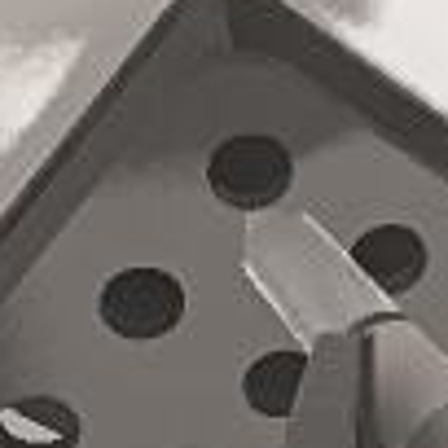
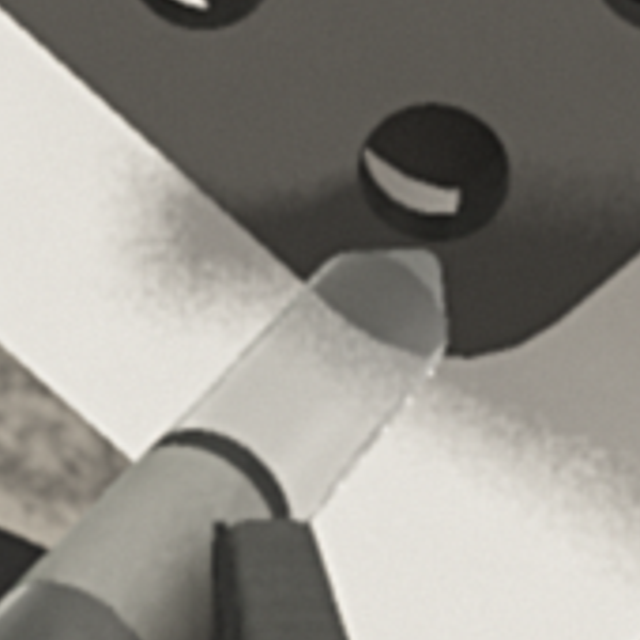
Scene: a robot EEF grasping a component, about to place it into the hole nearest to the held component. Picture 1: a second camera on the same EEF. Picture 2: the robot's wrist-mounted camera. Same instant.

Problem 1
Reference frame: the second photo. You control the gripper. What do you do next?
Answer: Swing the component's back end 17° to the right, pivoting on its tip. Move the component 0.7 mm toward the viewer. Then slide it straight in.
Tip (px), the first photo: (256, 218)
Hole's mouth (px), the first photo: (250, 172)
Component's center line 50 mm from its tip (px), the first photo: (403, 388)
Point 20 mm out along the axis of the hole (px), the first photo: (259, 229)
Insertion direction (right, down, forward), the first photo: [-0.21, -0.36, 0.91]
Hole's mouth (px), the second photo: (433, 173)
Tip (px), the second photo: (422, 266)
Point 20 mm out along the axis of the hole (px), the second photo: (418, 271)
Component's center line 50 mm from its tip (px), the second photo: (162, 564)
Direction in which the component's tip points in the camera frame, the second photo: [0.49, -0.33, 0.81]
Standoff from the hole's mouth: 17.7 mm
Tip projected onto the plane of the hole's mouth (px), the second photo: (435, 180)
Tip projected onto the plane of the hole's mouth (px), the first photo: (248, 168)
